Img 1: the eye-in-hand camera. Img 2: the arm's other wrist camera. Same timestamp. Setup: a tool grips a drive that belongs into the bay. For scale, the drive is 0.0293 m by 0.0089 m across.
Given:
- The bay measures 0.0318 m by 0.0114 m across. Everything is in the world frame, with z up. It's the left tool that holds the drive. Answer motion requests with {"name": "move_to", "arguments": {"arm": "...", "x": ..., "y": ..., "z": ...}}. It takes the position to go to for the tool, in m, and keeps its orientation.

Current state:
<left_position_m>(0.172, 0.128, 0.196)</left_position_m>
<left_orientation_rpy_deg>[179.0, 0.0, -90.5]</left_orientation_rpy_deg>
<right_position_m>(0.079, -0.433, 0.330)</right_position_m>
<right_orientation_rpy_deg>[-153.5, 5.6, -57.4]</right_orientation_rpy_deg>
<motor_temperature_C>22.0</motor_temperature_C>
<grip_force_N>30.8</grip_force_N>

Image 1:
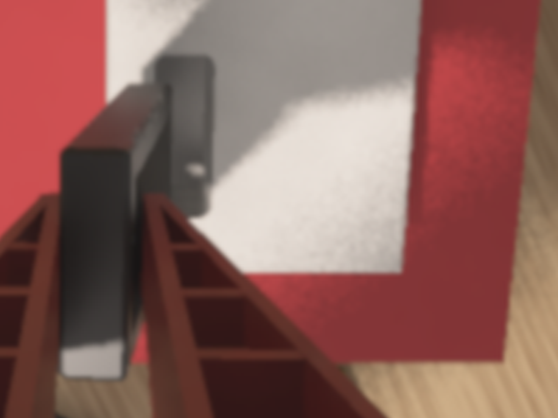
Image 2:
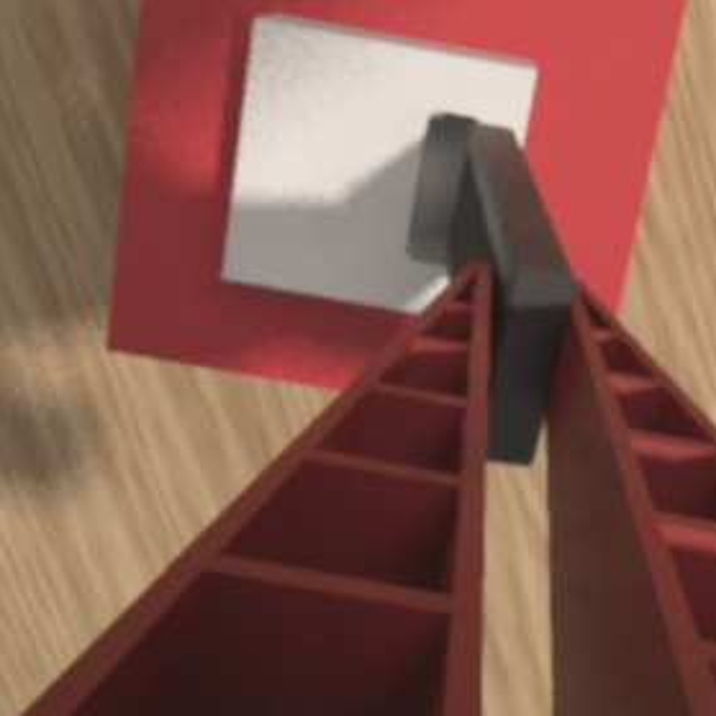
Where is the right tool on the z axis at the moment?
0.330 m
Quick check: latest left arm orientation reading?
[179.0, 0.0, -90.5]
